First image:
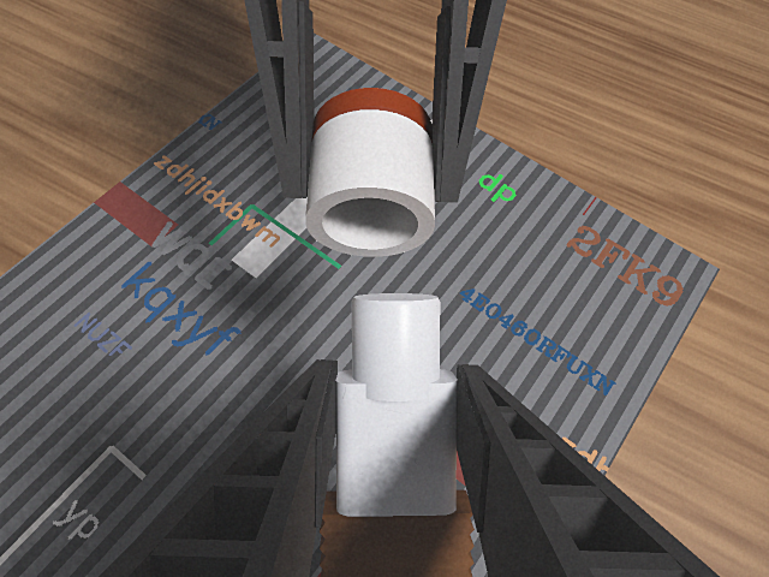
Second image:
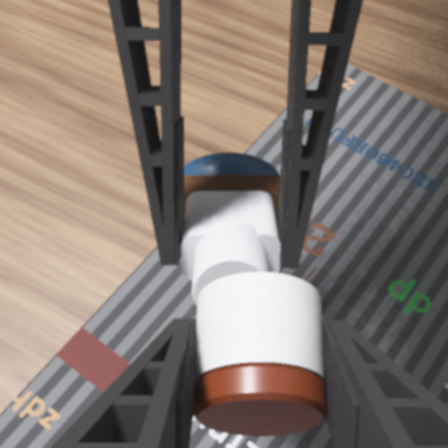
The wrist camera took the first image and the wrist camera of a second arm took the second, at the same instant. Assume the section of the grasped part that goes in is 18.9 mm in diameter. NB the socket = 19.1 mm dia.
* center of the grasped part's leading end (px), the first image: (395, 296)
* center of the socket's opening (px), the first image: (370, 225)
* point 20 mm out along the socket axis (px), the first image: (367, 317)
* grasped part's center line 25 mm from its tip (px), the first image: (395, 411)
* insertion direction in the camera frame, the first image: [0.01, -0.90, 0.44]
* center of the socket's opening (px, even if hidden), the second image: (259, 301)
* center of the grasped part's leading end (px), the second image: (232, 293)
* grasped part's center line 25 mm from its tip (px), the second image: (230, 244)
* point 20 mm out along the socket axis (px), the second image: (258, 222)
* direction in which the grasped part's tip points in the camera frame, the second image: [0.03, 0.47, -0.88]
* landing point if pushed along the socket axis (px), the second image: (231, 328)
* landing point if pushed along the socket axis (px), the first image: (395, 259)

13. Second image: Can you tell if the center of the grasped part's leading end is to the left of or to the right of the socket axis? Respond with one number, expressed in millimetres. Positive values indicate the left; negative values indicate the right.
6.0

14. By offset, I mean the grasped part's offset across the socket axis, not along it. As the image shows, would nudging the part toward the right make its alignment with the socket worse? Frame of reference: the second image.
No

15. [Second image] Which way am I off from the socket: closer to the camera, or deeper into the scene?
Deeper into the scene.

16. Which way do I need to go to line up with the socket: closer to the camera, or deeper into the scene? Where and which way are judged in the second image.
Closer to the camera.

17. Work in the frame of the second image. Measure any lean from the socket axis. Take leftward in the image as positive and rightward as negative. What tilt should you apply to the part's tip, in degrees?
2°

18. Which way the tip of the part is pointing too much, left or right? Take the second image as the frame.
It points too much to the right.

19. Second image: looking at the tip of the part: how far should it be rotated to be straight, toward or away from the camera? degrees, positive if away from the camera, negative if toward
+31°

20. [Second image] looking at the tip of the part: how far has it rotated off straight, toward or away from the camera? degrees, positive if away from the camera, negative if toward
-31°

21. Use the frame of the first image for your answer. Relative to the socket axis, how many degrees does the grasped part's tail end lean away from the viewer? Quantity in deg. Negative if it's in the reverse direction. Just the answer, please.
31

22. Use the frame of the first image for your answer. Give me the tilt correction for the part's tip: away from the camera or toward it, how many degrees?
Away from the camera, 31°

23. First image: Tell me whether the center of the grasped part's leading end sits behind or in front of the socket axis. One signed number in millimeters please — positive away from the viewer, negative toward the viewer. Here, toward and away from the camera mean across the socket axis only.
14.0

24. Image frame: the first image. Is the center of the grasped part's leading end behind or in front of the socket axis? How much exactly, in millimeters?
14.0 mm behind
